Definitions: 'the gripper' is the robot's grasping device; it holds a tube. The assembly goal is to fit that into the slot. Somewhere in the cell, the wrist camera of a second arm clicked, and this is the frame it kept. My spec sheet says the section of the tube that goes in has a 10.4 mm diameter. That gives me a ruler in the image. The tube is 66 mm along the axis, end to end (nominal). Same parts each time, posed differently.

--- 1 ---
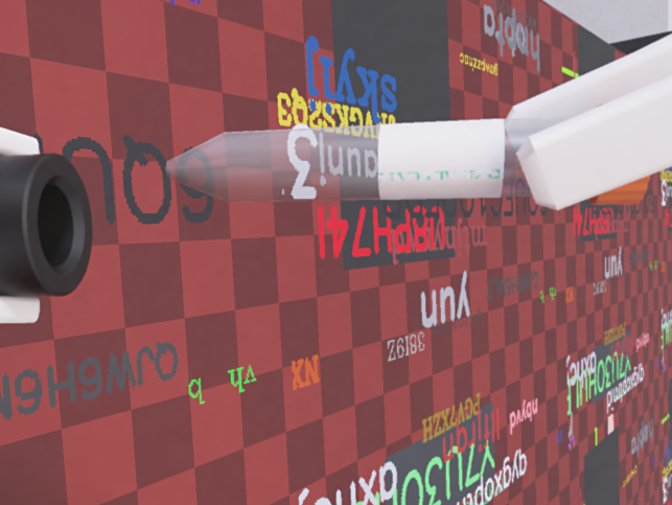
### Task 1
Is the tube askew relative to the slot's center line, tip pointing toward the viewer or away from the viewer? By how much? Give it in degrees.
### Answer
2.3 degrees away

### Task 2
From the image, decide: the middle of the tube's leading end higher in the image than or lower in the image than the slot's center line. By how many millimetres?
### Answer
7.5 mm higher
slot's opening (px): (62, 225)
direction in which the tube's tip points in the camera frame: [-0.97, -0.02, 0.26]

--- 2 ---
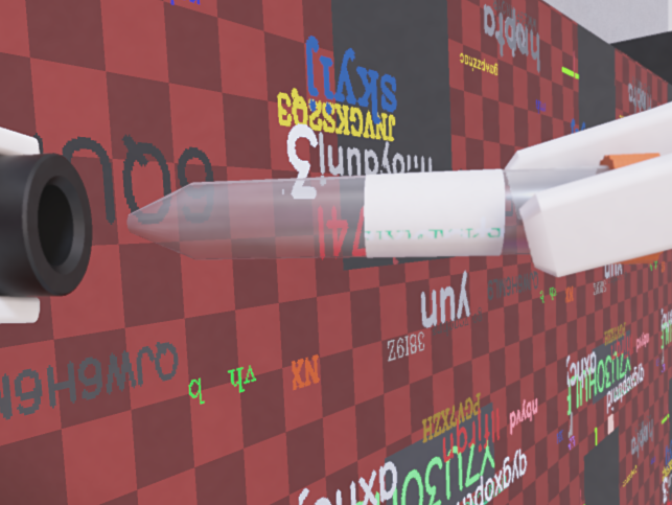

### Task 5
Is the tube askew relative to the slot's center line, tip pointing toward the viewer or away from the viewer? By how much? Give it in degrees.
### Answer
0.0 degrees

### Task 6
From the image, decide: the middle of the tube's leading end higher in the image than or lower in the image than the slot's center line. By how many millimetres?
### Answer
0.0 mm
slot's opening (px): (62, 225)
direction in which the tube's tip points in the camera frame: [-0.98, 0.00, 0.22]

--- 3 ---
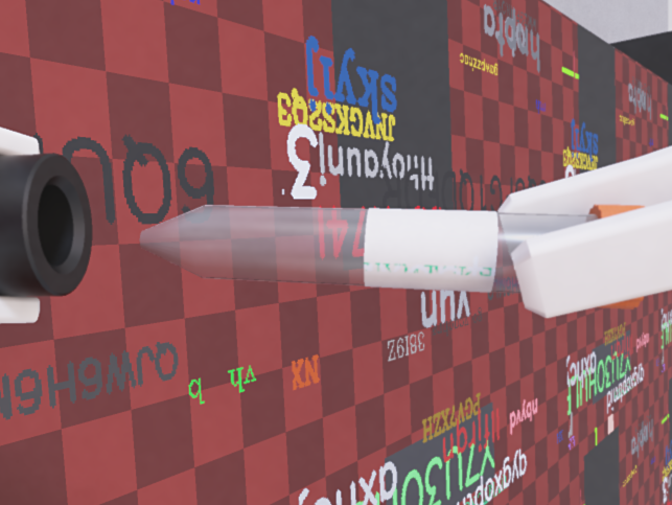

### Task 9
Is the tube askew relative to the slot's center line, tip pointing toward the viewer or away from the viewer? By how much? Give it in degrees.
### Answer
0.4 degrees away

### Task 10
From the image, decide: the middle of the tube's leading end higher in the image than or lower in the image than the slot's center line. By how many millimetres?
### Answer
2.3 mm lower
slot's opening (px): (62, 225)
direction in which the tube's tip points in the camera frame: [-0.97, -0.06, 0.22]

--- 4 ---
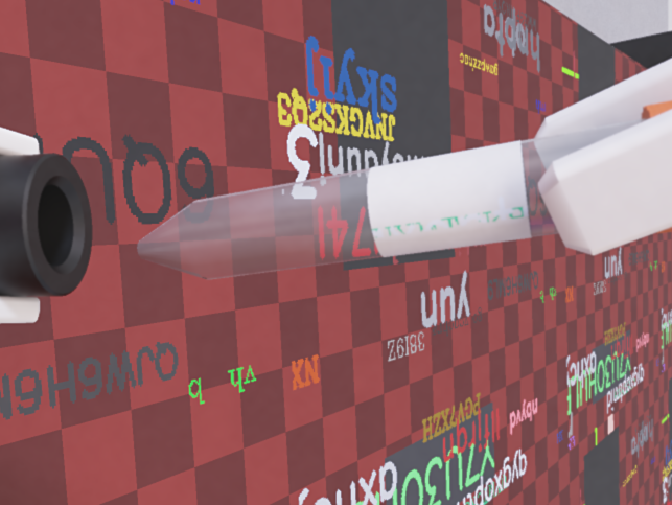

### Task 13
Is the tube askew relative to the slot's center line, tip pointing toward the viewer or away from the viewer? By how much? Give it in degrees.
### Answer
9.5 degrees away

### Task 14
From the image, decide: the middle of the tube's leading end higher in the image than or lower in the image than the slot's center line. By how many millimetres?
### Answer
3.6 mm lower
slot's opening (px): (62, 225)
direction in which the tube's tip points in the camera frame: [-0.92, 0.10, 0.39]

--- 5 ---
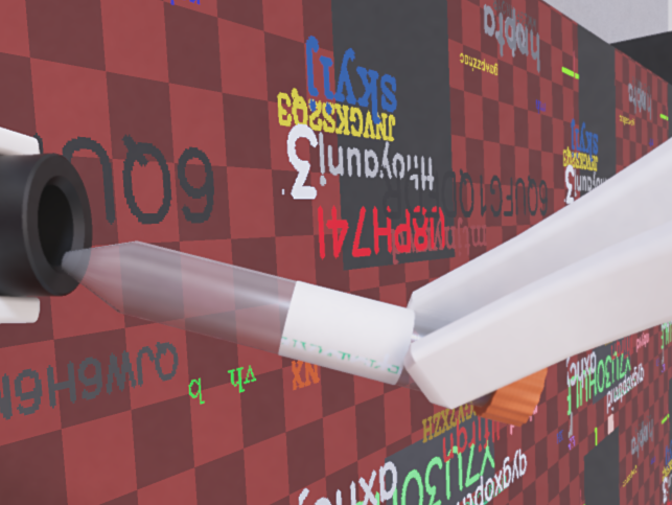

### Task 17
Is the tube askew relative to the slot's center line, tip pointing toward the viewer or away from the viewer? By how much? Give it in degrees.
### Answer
7.0 degrees toward

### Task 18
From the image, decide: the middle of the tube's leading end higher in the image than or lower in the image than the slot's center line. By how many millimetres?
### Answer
5.0 mm lower
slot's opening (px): (62, 225)
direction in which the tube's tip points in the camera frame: [-0.97, -0.25, 0.07]

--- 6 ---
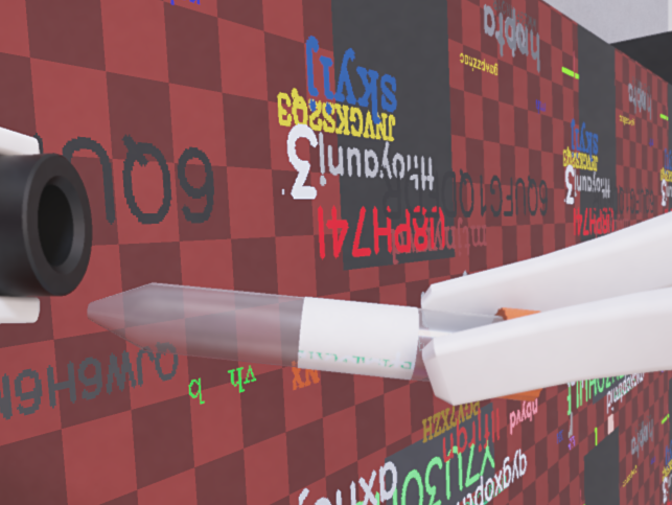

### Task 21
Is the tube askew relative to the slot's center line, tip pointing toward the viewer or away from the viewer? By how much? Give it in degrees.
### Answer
6.2 degrees toward

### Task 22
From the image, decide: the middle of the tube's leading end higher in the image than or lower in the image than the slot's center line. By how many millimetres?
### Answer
12.6 mm lower
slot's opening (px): (62, 225)
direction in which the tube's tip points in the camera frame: [-0.99, -0.10, 0.11]

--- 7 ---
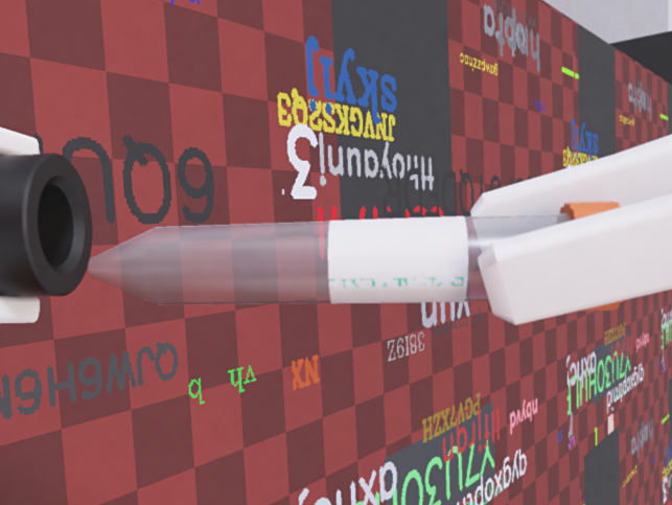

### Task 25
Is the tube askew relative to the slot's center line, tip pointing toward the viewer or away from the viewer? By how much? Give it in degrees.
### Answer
2.4 degrees toward

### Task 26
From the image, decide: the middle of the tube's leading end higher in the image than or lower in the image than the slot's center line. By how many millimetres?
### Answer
5.9 mm lower
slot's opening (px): (62, 225)
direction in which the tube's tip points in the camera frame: [-0.98, 0.01, 0.18]

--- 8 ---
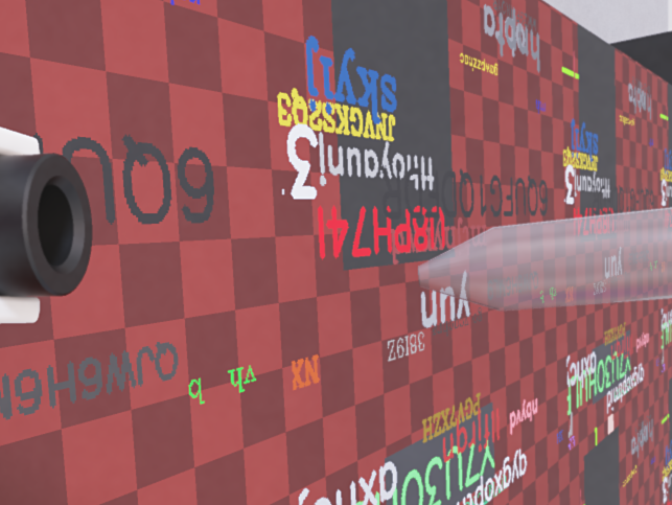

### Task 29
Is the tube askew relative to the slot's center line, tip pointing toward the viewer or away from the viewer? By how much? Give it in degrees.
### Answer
3.6 degrees away

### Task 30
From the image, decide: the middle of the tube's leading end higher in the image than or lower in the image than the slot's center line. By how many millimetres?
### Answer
7.8 mm lower
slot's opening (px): (62, 225)
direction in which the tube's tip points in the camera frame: [-0.95, 0.08, 0.29]
